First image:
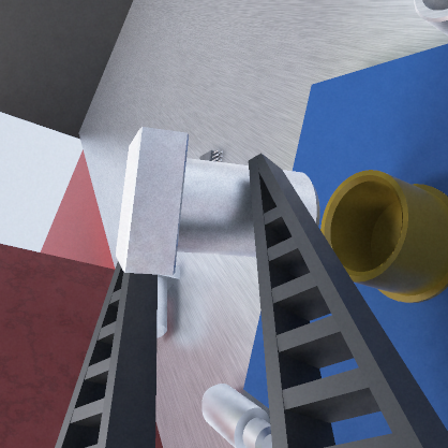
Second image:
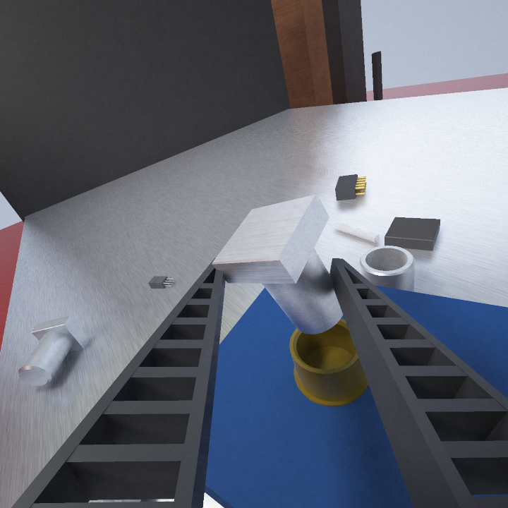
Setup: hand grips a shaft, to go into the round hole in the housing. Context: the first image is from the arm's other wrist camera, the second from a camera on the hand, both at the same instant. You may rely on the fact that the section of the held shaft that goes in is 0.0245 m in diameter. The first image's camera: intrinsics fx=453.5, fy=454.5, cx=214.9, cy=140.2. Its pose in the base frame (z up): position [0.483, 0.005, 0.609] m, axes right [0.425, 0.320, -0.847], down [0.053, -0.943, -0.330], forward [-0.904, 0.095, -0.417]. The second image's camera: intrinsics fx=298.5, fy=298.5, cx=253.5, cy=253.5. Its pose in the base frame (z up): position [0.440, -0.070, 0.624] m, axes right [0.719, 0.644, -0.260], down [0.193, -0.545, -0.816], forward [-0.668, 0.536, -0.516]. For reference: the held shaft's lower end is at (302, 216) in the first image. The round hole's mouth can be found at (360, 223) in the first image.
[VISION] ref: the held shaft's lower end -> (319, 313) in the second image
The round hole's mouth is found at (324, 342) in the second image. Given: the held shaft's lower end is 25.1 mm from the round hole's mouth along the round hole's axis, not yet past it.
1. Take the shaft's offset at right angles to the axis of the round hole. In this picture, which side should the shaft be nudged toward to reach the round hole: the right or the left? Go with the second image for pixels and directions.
It should be nudged toward the left.

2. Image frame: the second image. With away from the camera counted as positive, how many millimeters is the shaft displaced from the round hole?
-5 mm

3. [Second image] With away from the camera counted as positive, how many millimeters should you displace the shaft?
5 mm

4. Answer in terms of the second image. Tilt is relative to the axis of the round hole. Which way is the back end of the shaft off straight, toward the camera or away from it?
Toward the camera, by 2°.

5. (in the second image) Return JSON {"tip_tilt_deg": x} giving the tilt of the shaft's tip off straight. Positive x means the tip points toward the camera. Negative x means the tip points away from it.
{"tip_tilt_deg": -2}

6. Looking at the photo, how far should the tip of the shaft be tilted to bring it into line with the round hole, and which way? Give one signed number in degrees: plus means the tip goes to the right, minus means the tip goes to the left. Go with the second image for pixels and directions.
-16°

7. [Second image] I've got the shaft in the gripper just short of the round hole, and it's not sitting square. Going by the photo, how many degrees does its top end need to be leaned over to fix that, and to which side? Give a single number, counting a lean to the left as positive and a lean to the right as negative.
-16°

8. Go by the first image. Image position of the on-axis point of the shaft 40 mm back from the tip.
(162, 202)

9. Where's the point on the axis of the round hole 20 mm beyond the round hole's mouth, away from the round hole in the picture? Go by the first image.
(311, 206)

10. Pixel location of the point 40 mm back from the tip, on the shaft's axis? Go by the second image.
(275, 248)

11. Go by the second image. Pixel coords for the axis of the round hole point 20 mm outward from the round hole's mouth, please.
(318, 313)

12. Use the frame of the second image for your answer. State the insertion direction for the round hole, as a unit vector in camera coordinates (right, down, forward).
[0.26, 0.82, 0.52]

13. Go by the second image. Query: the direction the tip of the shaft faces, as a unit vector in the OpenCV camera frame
[0.52, 0.71, 0.48]

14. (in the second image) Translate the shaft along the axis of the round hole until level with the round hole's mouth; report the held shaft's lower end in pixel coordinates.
(327, 350)

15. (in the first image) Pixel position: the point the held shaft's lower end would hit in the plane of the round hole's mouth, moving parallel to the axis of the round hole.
(365, 237)

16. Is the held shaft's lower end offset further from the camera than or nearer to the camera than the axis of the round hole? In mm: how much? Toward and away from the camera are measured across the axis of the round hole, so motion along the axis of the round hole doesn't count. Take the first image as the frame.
nearer, 4 mm

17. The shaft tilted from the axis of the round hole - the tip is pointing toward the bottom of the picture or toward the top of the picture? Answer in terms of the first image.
up

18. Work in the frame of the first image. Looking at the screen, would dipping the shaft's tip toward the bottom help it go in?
Yes
